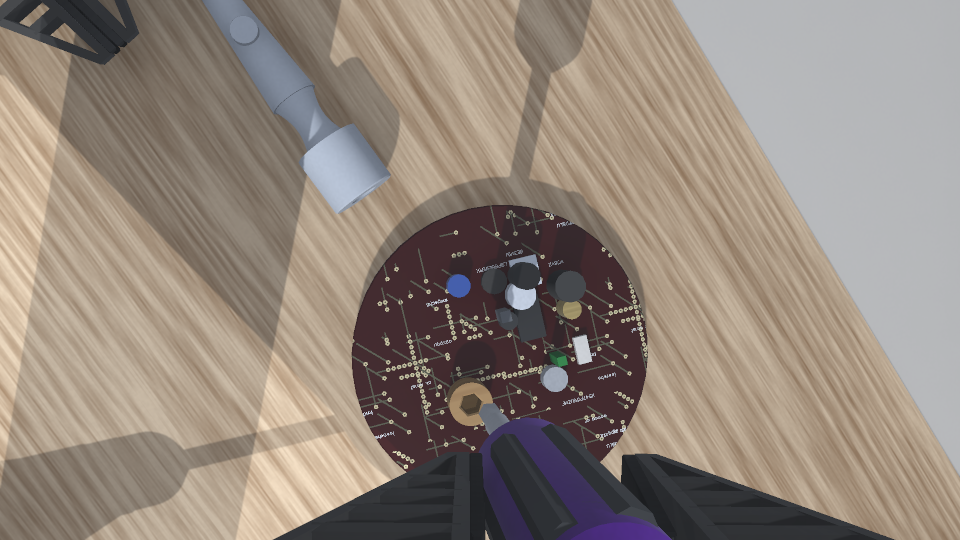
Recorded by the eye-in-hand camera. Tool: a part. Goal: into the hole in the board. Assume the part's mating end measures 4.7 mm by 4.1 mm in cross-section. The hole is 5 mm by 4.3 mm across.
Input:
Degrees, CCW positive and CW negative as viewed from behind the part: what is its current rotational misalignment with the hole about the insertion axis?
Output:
-11°

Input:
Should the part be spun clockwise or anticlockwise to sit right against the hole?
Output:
anticlockwise

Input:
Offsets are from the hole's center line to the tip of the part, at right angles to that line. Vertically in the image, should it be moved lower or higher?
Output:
Lower

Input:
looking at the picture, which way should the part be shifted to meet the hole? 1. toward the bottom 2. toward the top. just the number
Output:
1

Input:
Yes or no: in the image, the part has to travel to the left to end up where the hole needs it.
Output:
Yes

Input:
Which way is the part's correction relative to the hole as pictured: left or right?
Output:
Left
